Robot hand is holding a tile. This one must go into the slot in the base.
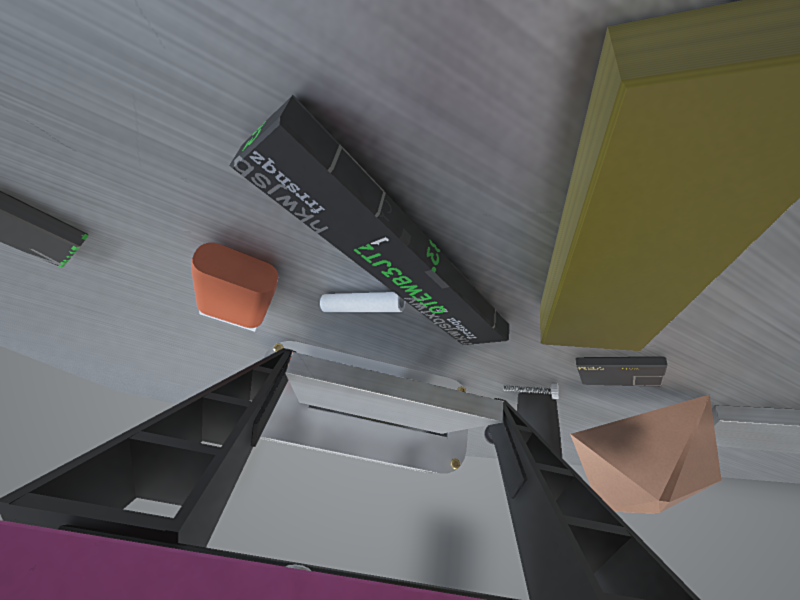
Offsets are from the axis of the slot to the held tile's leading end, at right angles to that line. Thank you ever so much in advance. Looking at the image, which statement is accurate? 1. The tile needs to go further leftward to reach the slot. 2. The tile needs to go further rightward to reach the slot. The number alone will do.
2
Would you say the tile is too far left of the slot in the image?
Yes
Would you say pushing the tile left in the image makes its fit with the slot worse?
Yes
